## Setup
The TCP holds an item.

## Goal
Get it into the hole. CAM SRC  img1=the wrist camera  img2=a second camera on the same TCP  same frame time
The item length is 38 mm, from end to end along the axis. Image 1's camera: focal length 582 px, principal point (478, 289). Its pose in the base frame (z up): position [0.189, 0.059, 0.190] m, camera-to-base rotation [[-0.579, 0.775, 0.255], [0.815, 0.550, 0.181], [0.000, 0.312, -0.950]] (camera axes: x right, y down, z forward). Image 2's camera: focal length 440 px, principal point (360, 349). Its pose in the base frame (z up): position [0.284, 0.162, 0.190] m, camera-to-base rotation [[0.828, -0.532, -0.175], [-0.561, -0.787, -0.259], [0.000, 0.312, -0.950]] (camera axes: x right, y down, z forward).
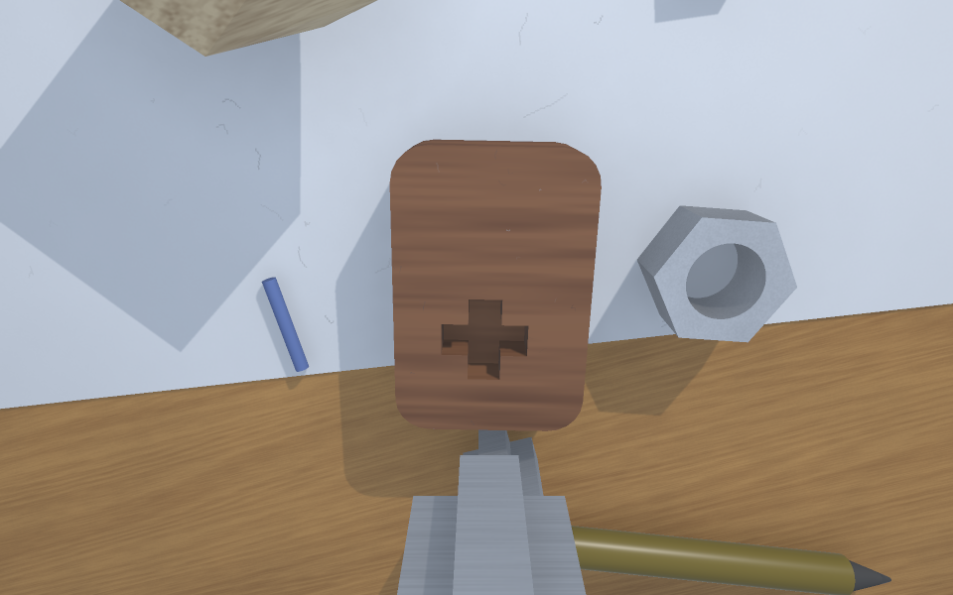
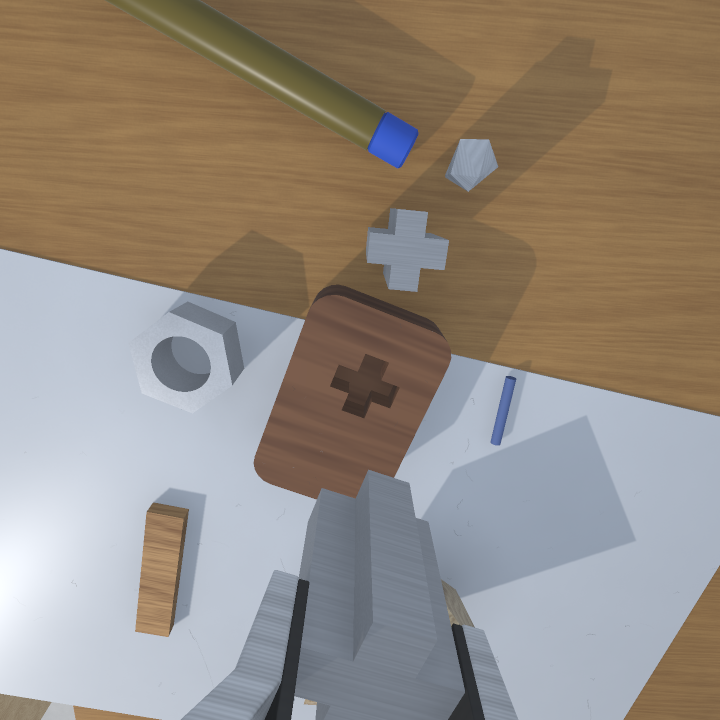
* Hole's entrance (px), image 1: (484, 340)
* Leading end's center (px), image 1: (488, 519)
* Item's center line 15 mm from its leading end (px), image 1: (490, 585)
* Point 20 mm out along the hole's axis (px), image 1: (485, 368)
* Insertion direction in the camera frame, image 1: [0.00, -0.31, 0.95]
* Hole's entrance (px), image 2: (364, 386)
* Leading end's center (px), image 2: (368, 521)
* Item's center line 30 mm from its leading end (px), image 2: (371, 641)
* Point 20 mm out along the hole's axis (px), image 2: (365, 408)
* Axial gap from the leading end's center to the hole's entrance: 81.0 mm
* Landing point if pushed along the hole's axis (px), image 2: (364, 387)
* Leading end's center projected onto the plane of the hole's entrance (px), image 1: (484, 340)

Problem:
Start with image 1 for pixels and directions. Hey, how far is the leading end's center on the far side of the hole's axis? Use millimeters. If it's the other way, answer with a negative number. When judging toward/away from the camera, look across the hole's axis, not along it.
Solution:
-0.1
